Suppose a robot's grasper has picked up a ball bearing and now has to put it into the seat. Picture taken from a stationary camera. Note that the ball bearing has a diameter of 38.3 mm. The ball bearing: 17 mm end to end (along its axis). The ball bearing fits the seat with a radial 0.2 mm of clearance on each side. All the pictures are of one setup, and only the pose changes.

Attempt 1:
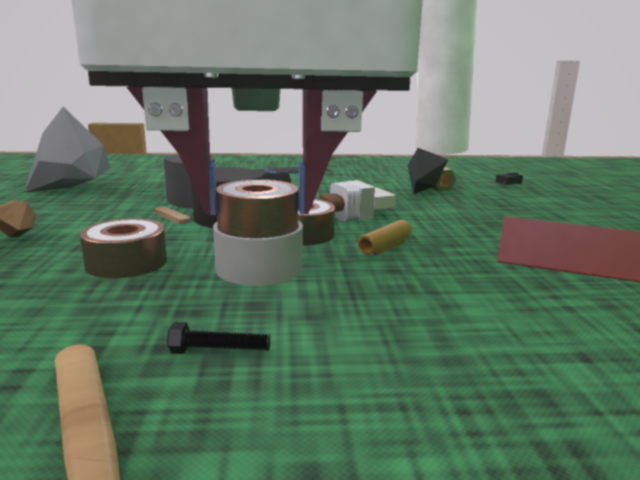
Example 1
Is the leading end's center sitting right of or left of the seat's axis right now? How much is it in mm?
0.0 mm
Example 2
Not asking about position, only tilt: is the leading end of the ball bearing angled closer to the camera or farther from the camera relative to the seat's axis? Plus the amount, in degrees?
0.0 deg
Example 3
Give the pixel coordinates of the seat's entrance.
[258, 225]
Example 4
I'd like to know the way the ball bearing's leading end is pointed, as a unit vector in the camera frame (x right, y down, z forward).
[-0.02, 0.95, 0.32]
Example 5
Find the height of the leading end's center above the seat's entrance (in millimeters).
0.6 mm

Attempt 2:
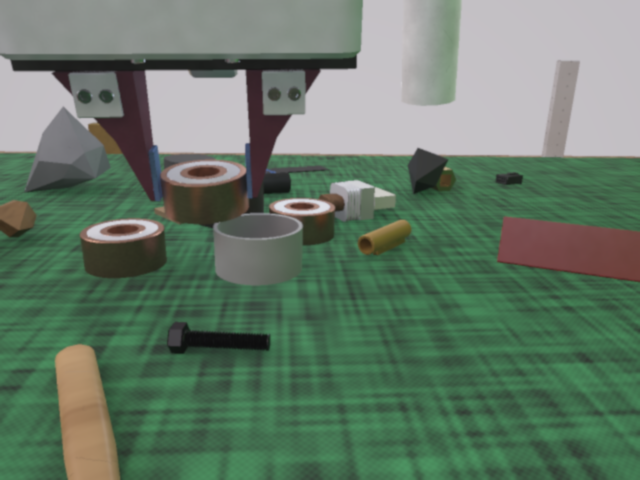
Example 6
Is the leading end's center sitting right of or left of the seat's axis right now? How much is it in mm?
Left, 23.4 mm
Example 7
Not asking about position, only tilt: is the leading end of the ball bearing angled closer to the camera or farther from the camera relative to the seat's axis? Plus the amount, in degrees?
Farther, 6.8 deg
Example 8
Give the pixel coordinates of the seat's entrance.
[258, 225]
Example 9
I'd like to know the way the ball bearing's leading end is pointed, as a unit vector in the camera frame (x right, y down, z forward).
[-0.01, 0.90, 0.43]
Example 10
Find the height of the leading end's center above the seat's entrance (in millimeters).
8.9 mm

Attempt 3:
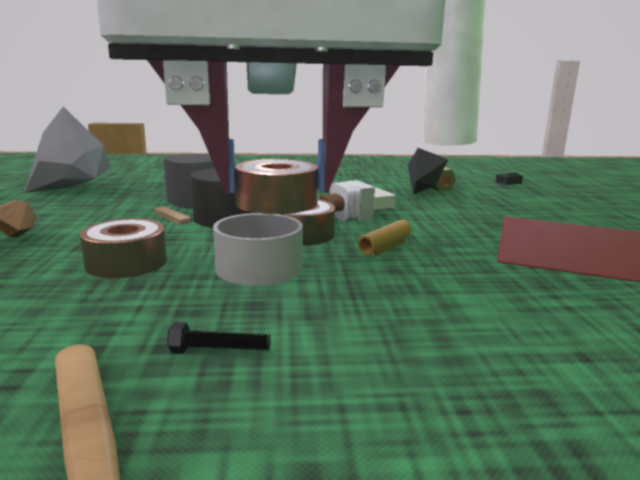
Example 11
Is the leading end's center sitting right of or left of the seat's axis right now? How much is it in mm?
Right, 9.0 mm
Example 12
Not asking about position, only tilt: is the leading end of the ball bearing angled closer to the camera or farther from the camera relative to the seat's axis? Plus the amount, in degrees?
0.0 deg
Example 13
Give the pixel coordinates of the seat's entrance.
[258, 225]
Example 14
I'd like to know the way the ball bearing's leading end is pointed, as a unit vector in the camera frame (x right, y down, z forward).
[-0.02, 0.95, 0.32]
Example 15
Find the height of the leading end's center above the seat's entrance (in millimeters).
10.9 mm

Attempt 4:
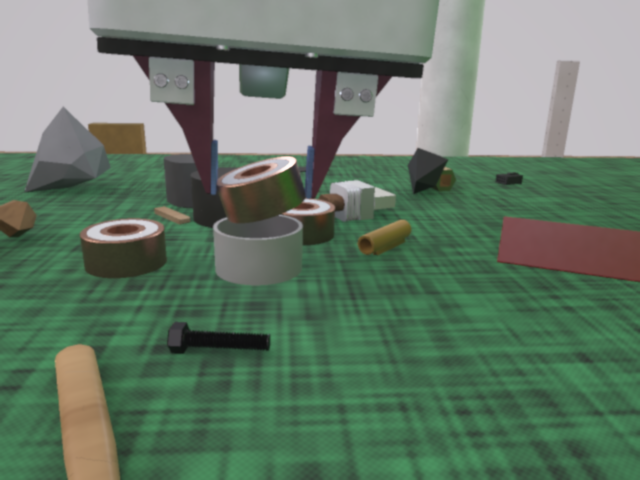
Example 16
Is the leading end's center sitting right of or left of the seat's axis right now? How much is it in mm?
Right, 4.1 mm
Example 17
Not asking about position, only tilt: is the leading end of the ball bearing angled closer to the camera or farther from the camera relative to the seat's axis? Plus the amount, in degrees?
Farther, 2.0 deg
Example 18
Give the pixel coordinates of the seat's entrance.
[258, 225]
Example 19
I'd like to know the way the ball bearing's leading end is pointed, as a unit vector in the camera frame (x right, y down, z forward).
[0.25, 0.89, 0.37]
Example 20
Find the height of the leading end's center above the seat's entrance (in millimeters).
9.8 mm

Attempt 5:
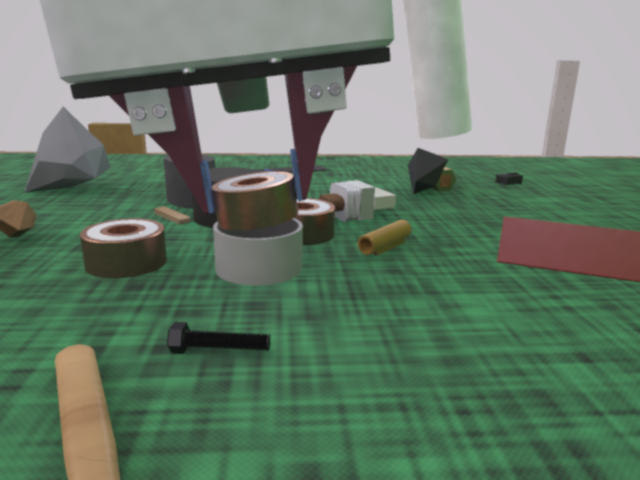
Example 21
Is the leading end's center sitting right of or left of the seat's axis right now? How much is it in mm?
Right, 0.2 mm
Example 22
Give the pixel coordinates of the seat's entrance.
[258, 225]
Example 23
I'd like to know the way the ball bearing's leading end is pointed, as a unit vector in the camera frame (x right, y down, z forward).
[0.12, 0.94, 0.32]
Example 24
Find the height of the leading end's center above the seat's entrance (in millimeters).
4.1 mm

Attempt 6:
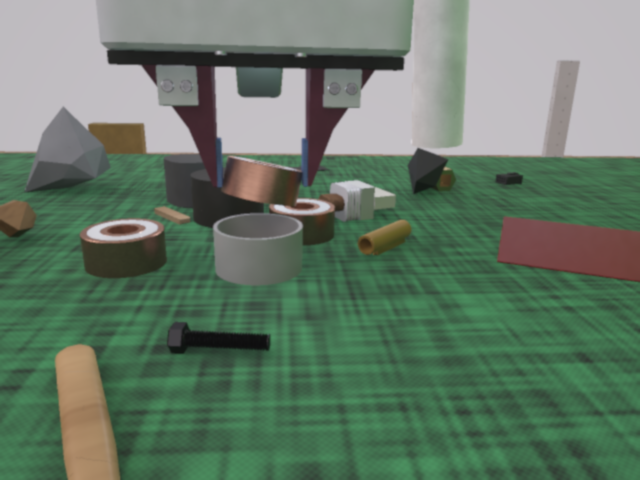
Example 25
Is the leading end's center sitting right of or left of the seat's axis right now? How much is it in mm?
Right, 0.6 mm
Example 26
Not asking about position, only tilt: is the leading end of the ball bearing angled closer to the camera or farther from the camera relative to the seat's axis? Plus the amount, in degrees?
Closer, 8.0 deg
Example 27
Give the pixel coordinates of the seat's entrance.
[258, 225]
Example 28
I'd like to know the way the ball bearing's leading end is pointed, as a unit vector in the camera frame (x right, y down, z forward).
[-0.21, 0.97, 0.16]
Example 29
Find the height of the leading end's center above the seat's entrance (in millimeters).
8.7 mm

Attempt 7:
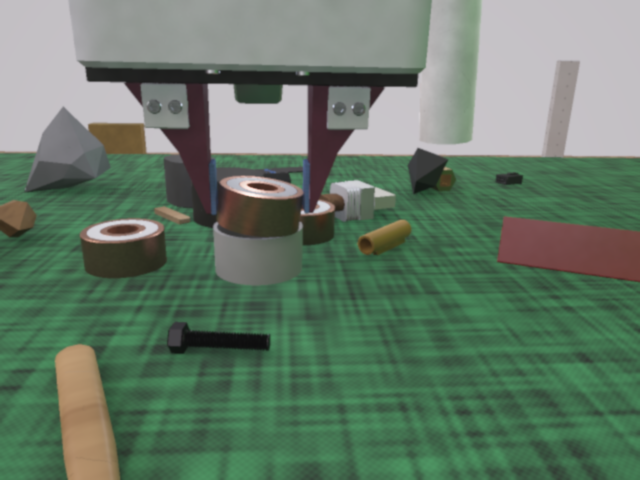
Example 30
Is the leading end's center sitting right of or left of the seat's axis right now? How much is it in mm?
Left, 0.1 mm
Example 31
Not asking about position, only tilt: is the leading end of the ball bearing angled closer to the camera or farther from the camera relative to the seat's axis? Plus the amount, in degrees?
Farther, 1.0 deg
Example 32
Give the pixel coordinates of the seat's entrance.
[258, 225]
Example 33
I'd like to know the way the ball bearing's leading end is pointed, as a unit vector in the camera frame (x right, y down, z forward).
[-0.15, 0.94, 0.32]
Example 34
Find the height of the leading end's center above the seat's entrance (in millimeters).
2.7 mm

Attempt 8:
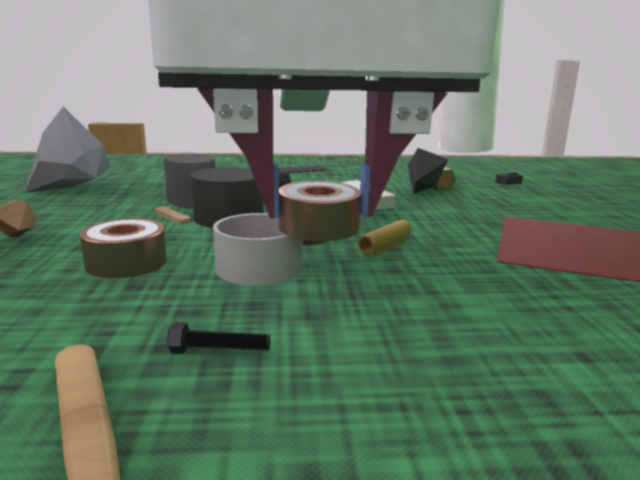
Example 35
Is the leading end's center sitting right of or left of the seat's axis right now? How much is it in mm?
Right, 28.7 mm
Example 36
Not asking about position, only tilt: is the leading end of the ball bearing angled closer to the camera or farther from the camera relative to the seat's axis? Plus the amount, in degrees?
Farther, 1.9 deg
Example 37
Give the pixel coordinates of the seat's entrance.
[258, 225]
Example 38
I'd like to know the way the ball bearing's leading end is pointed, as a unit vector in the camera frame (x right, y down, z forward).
[-0.02, 0.94, 0.35]
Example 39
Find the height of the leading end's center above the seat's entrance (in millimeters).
0.8 mm
